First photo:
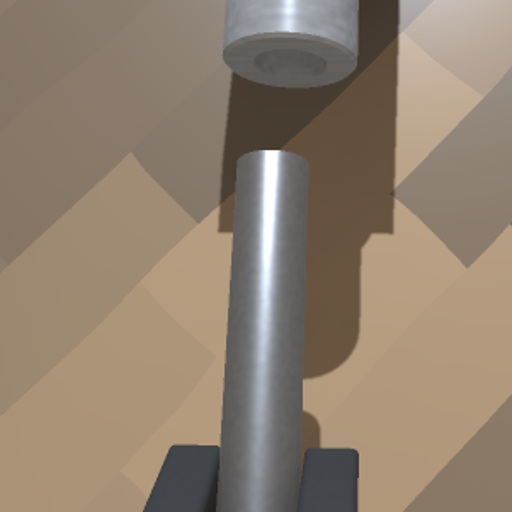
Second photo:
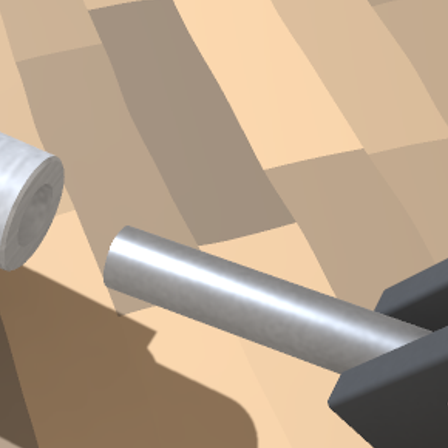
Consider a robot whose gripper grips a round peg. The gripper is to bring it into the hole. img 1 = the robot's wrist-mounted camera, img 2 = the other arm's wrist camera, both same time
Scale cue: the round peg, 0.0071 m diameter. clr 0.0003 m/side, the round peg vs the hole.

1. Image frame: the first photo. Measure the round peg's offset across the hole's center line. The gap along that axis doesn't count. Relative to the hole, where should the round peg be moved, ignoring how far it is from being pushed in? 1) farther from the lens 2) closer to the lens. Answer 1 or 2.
1
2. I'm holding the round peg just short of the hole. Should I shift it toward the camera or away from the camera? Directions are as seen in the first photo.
I should shift it away from the camera.
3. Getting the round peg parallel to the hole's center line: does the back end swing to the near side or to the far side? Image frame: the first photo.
far side
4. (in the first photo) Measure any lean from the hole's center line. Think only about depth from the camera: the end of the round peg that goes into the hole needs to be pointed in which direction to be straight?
Toward the camera
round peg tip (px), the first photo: (273, 164)
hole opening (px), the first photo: (290, 64)
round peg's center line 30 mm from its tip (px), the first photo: (259, 485)
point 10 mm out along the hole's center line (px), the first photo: (286, 156)
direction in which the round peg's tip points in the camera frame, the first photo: [0.00, -0.93, 0.37]
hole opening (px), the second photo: (35, 215)
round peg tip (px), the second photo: (118, 256)
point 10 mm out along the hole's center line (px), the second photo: (113, 250)
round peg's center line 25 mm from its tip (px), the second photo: (339, 336)
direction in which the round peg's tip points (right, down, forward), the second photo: [-0.87, -0.30, 0.38]
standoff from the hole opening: 11 mm
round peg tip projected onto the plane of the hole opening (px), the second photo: (30, 216)
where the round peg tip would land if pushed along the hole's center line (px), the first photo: (278, 60)
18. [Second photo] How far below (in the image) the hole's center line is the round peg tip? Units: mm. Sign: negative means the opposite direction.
0
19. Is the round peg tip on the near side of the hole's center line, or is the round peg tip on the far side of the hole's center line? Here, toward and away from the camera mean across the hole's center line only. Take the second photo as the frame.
near side
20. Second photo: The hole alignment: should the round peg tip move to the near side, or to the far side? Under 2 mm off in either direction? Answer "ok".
ok
